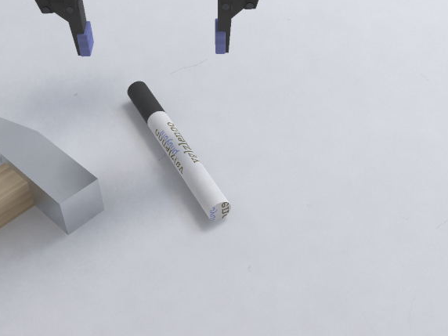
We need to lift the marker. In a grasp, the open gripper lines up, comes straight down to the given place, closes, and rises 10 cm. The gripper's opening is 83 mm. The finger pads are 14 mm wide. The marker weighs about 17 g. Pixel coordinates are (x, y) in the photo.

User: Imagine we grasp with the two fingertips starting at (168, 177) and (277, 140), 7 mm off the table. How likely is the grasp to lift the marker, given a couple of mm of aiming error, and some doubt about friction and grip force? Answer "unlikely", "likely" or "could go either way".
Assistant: could go either way
